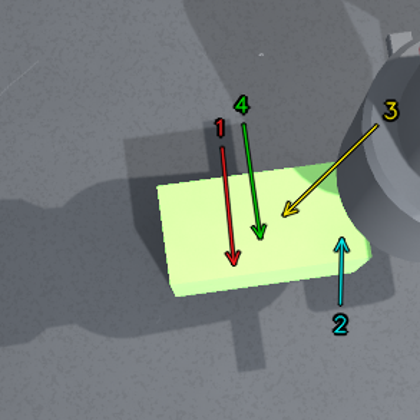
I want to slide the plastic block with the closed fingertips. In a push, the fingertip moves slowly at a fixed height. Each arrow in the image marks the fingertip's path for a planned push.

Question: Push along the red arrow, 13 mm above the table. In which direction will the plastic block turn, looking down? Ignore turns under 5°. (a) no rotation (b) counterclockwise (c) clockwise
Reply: b

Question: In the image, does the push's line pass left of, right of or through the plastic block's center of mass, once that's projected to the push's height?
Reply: Left of it

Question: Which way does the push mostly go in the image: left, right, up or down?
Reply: down

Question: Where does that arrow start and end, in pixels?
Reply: From (222, 147) to (234, 264)
